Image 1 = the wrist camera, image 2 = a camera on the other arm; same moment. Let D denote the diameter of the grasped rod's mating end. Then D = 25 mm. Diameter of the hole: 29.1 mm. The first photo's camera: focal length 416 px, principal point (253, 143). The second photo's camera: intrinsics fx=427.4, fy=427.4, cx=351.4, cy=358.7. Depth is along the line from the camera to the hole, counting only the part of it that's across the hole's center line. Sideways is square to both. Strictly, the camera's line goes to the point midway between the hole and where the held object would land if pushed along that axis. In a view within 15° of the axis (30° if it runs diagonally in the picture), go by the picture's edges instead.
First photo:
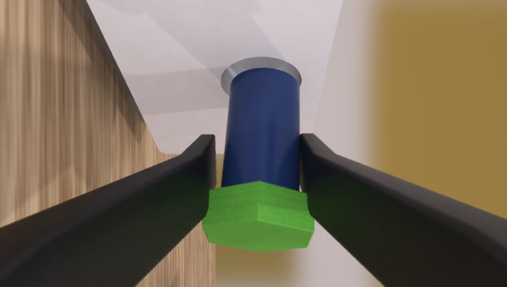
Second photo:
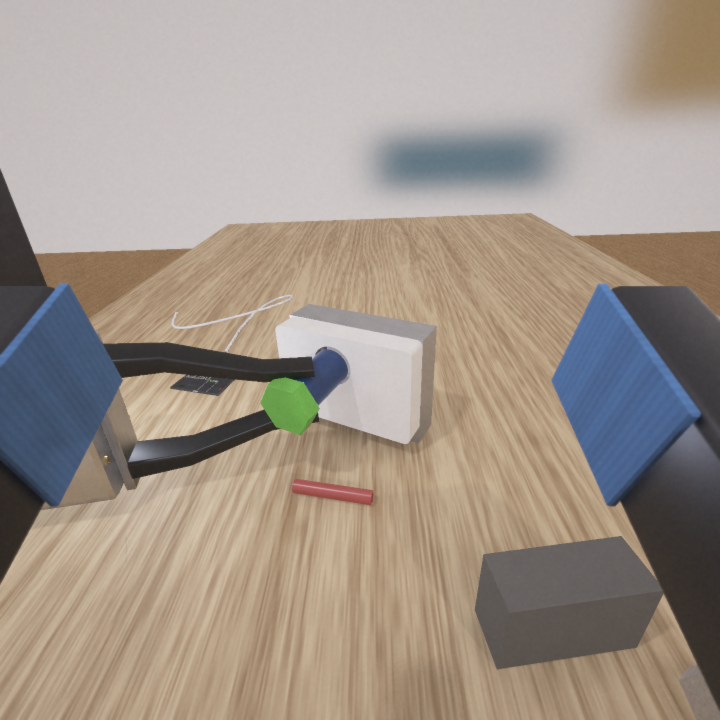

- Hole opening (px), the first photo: (260, 82)
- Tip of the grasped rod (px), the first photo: (265, 89)
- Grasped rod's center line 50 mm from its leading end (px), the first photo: (258, 224)
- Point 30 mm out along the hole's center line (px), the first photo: (262, 158)
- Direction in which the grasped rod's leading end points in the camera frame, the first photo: [0.05, -0.89, 0.46]
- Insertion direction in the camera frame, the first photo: [0.00, -0.89, 0.46]
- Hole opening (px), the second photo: (332, 365)
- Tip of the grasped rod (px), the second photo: (331, 365)
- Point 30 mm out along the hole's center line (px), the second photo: (307, 386)
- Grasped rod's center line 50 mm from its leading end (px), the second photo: (287, 407)
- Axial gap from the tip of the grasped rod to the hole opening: 2 mm
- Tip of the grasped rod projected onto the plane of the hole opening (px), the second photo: (333, 364)
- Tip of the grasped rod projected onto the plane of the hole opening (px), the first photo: (264, 84)
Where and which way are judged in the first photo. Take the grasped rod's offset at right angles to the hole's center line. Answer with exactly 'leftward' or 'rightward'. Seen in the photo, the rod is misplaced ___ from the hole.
rightward
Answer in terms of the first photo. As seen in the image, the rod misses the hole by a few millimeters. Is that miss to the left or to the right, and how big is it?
To the right, 1 mm
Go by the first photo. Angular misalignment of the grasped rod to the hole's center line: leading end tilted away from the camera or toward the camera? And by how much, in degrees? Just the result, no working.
0 deg
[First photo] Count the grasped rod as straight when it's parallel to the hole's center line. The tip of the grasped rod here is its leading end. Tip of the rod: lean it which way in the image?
Left
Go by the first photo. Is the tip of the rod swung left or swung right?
It's swung right.
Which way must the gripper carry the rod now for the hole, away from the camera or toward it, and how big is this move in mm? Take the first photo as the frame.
Toward the camera, 1 mm.
